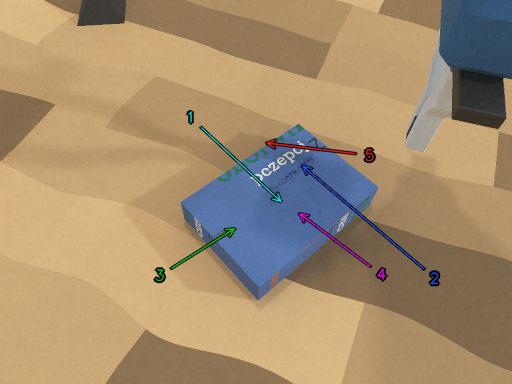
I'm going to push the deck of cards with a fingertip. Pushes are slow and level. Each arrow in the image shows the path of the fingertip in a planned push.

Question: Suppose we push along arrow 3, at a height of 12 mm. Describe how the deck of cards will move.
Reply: It slides along with almost no turn.

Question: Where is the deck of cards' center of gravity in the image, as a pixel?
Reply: (280, 203)
